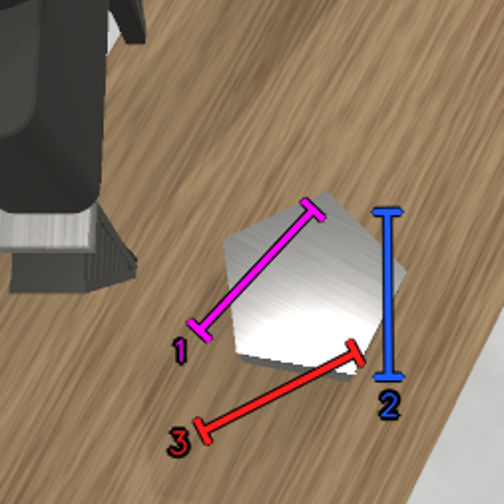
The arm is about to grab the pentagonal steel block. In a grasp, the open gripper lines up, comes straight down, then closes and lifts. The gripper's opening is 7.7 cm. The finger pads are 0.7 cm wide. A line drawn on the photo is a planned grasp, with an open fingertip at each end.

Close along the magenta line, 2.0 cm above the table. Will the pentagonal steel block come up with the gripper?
No
